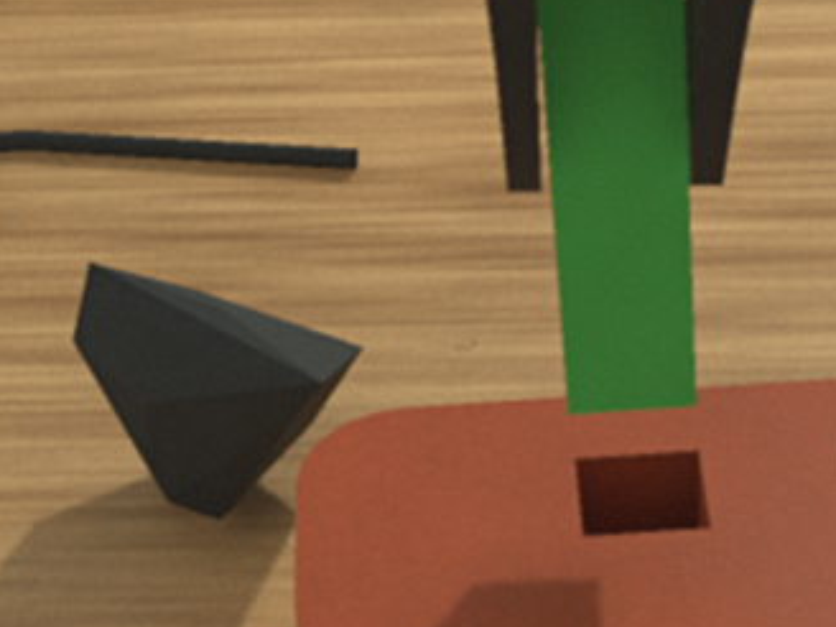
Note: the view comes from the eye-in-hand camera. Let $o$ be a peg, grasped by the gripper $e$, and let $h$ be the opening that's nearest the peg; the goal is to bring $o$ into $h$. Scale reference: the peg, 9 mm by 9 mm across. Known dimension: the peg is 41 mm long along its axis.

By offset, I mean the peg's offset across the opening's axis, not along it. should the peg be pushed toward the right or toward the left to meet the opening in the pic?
toward the right
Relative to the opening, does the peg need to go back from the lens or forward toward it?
Back from the lens, 1.3 mm.
